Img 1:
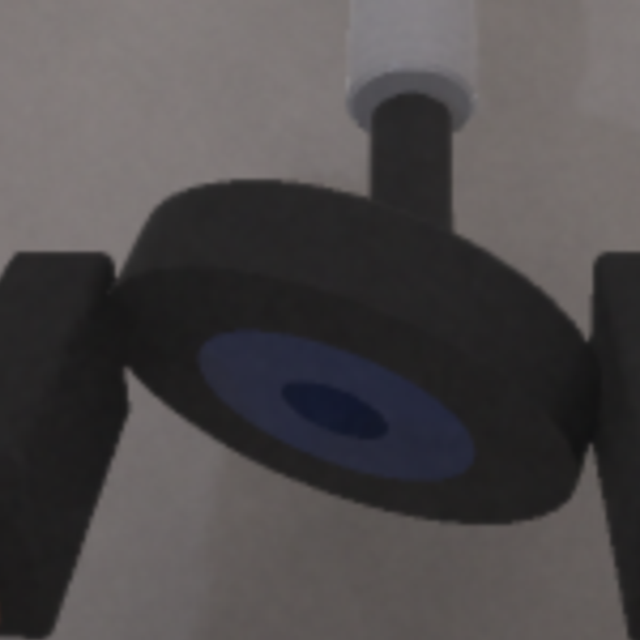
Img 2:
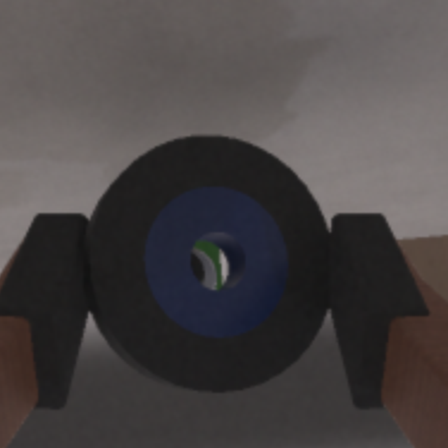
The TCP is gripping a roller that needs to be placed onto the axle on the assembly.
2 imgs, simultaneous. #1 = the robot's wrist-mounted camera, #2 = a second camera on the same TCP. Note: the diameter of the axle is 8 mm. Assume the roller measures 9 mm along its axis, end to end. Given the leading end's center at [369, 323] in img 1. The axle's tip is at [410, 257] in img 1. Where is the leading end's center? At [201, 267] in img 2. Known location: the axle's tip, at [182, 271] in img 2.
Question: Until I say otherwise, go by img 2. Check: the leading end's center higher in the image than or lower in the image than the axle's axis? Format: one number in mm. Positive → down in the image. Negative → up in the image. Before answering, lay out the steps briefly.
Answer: Leading end at [201, 267], axle at [182, 271]
Gap along the axis ≈ 7.0 mm
Pushed straight on, it lands at [201, 270]
Its miss has a component of 0.6 px up in the image
Scale that way ≈ 5.38 px/mm
Offset = 0.6 / 5.38 = 0.1 mm
Answer: -0.1
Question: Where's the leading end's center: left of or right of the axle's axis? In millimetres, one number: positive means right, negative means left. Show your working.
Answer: Leading end at [201, 267], axle at [182, 271]
Gap along the axis ≈ 7.0 mm
Pushed straight on, it lands at [201, 270]
Its miss has a component of 19.2 px right
Scale that way ≈ 5.37 px/mm
Offset = 19.2 / 5.37 = 3.6 mm
Answer: 3.6
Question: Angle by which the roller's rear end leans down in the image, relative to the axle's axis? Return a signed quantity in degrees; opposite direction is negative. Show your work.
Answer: Leading end at [201, 267]
10 mm back along its center line: [220, 260]
If it were straight, that would be at [200, 263]
The difference has a component of 3.1 px up in the image
At about 6.04 px/mm, that's 3.1 / 6.04 = 0.5 mm
Its rear end leans asin(0.5 / 10) = 3° that way, so its leading end points down in the image
Answer: -3
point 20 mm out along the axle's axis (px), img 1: [409, 454]
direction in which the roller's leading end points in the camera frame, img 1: [0.32, -0.79, 0.53]
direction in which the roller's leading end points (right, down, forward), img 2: [-0.32, 0.21, 0.92]
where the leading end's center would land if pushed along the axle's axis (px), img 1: [371, 257]
